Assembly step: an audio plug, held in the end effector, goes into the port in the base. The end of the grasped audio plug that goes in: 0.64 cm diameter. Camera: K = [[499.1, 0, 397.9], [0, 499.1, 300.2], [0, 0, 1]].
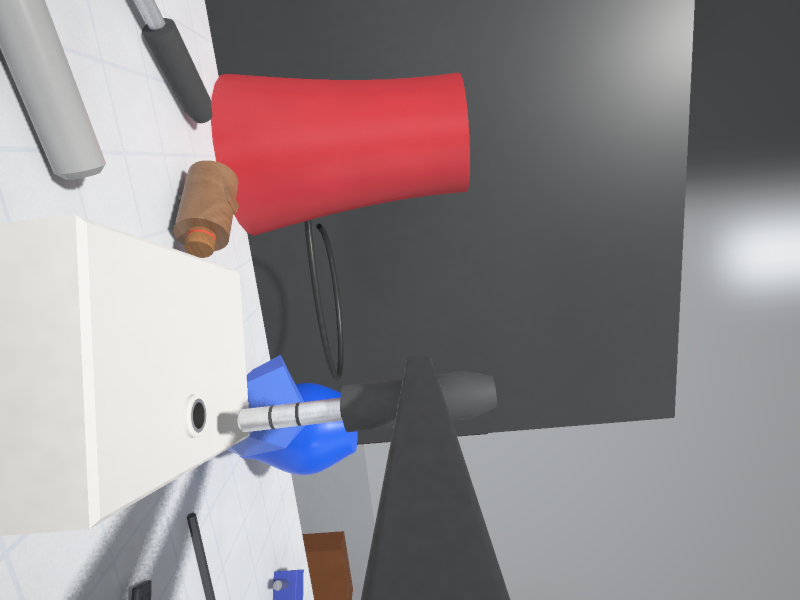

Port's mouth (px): [198, 415]
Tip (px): [240, 421]
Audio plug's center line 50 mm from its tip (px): [416, 400]
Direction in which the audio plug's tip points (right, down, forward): [-0.99, 0.13, 0.06]
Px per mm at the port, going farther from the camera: 1.7
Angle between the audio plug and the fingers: 91°
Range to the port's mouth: 14.3 cm
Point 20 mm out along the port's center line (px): [274, 409]
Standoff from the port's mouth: 6.9 mm
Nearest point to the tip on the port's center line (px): [224, 413]
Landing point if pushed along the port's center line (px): [216, 423]
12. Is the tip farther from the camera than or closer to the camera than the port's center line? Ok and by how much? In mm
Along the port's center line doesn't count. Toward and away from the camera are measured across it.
Farther, 11.3 mm
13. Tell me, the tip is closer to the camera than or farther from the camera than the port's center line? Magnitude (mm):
Farther, 11.3 mm
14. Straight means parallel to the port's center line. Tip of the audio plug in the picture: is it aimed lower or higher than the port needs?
lower
